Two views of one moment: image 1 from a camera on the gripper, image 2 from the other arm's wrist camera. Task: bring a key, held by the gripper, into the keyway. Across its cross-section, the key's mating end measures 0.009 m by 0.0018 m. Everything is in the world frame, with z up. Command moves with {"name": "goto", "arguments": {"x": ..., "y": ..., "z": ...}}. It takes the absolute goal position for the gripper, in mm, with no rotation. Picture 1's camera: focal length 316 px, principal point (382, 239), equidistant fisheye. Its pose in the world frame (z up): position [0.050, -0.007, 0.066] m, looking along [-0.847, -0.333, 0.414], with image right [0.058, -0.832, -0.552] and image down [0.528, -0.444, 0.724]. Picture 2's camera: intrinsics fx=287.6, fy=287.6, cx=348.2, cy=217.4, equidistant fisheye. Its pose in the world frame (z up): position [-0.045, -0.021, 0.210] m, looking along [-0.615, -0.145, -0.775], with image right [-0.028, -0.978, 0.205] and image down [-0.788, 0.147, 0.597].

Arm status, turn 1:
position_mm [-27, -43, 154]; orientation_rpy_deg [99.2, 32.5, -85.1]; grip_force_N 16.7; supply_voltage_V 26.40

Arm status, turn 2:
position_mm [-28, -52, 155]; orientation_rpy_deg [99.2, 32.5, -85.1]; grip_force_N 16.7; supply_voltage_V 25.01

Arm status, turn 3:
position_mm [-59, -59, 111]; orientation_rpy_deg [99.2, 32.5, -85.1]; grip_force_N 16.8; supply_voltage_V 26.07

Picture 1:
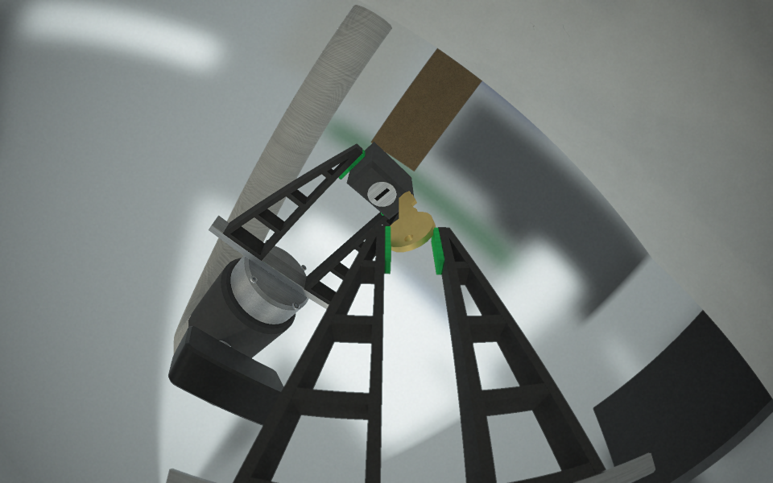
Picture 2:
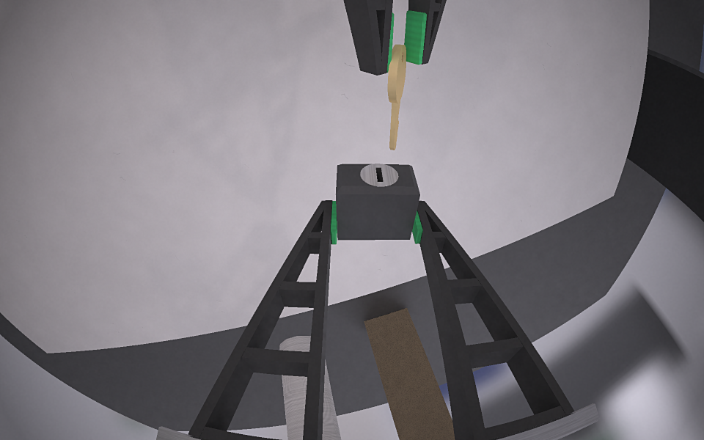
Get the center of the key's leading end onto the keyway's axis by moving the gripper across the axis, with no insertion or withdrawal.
{"name": "goto", "arguments": {"x": -60, "y": -50, "z": 121}}
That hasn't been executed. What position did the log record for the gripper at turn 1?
[-27, -43, 154]
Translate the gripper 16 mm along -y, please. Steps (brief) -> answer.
Now at [-59, -59, 111]
Move by [0, -16, 0]
x: -59 + 0 = -59
y: -59 - 16 = -75
z: 111 + 0 = 111
So: {"name": "goto", "arguments": {"x": -59, "y": -75, "z": 111}}
